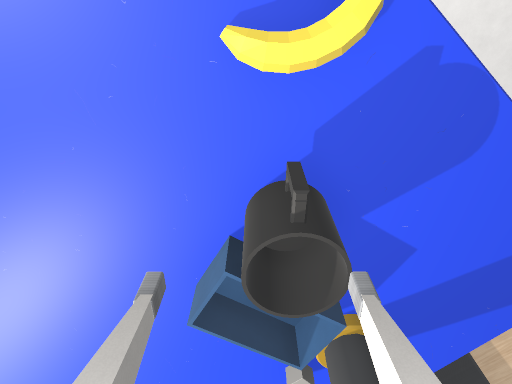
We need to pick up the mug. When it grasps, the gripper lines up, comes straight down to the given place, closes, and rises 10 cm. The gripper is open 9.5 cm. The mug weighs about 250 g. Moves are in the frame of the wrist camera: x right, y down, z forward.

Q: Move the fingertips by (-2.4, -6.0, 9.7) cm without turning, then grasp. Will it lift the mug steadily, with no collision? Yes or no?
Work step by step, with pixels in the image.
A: Open fingertips: (170, 174) and (285, 174)
Their height above the table: 4.5 cm
Way in: a finger hits the mug at (295, 199).
Answer: No
